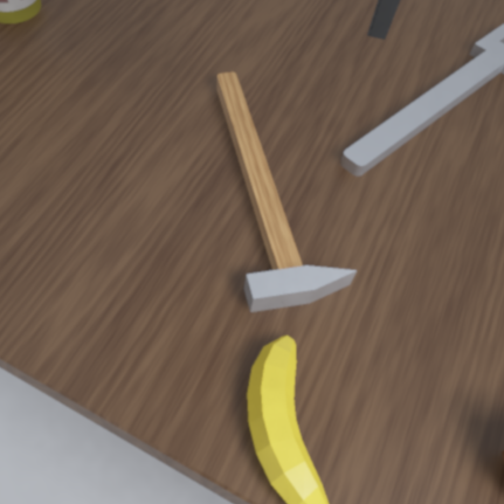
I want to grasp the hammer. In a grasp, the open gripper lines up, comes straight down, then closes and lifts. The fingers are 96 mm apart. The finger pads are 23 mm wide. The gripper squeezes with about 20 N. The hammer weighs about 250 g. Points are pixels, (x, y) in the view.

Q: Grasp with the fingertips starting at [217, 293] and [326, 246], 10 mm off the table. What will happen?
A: It's held firmly, and lifts cleanly.
